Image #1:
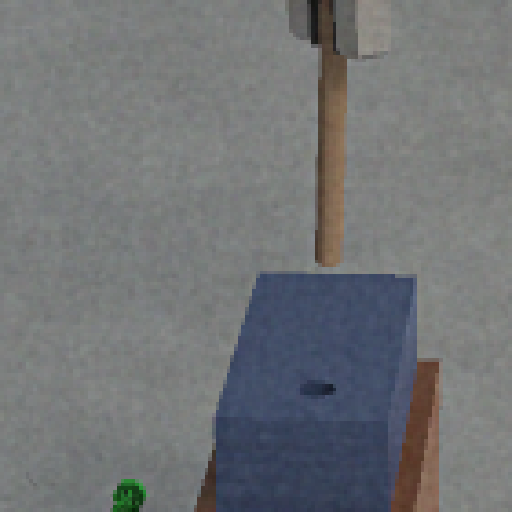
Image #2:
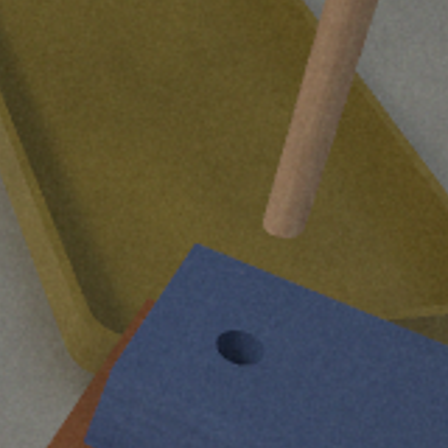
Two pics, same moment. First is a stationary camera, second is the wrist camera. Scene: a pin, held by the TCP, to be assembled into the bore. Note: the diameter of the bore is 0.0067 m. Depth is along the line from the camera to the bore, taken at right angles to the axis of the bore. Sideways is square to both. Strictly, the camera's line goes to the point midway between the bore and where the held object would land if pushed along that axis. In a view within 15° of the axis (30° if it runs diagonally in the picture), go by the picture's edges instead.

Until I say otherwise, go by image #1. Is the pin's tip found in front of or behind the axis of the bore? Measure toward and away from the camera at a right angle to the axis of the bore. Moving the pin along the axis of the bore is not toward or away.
in front
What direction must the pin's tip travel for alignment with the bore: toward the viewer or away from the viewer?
away
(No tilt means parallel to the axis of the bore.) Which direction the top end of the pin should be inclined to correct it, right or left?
It should be inclined to the left.
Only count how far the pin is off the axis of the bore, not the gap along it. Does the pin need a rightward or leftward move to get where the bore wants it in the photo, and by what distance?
Leftward, 2.3 mm
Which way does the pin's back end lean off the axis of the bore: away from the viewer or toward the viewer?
toward
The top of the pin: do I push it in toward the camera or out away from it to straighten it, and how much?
Out away from the camera, 7 degrees
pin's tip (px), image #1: (328, 260)
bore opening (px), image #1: (317, 389)
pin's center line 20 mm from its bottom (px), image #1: (331, 157)
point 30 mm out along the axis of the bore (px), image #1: (315, 231)
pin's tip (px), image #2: (283, 224)
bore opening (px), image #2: (240, 347)
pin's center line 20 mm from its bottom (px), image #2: (323, 91)
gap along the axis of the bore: 25.4 mm
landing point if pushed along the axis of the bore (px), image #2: (219, 351)
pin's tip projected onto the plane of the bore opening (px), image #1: (329, 394)
